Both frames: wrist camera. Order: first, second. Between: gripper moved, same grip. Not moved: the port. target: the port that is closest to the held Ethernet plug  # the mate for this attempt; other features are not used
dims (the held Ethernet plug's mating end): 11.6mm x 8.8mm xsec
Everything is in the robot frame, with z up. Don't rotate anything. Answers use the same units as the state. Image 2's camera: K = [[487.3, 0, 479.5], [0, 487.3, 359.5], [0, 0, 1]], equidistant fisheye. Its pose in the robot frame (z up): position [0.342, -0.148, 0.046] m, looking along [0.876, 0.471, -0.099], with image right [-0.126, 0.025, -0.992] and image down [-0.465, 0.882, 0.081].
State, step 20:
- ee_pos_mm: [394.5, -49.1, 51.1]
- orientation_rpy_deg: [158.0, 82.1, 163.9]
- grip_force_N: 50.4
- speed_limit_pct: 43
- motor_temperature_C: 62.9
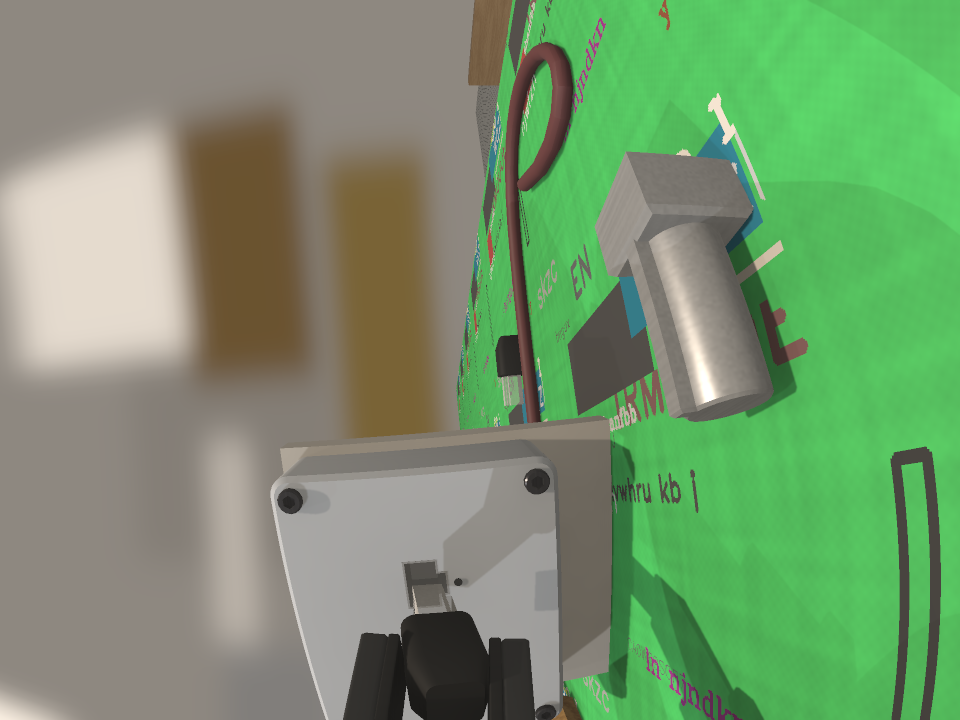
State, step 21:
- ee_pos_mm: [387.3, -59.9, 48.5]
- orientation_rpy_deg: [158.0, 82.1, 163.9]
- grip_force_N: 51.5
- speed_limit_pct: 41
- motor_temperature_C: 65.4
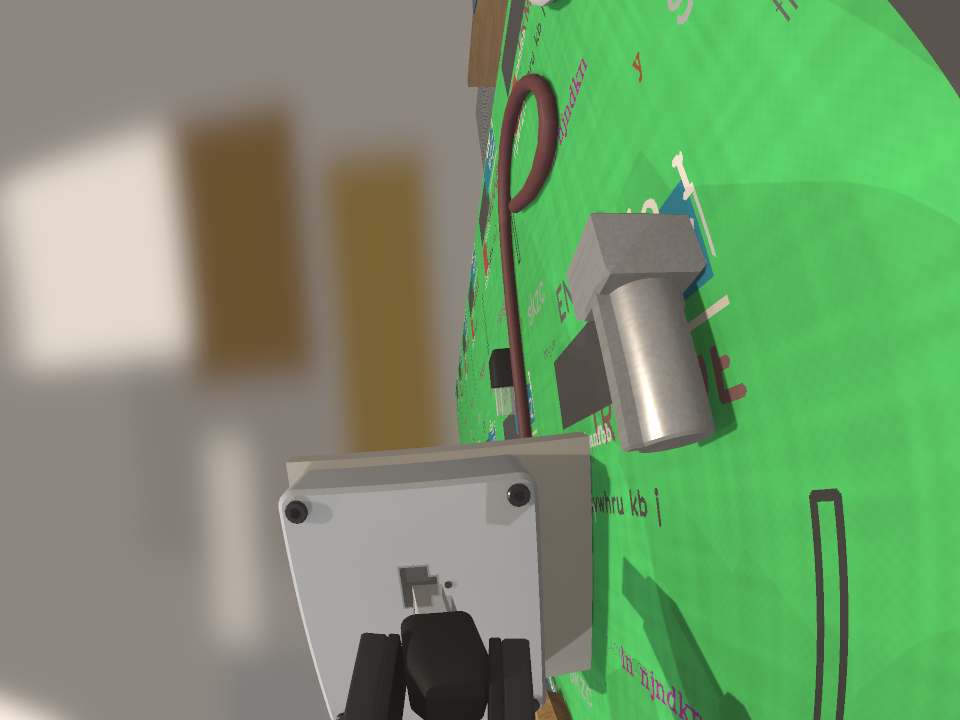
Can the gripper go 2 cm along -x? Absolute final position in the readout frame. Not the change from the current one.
[367.3, -59.9, 48.5]

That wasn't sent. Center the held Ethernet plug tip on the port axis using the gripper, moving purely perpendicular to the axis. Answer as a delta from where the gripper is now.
[-2.1, 4.3, 3.6]
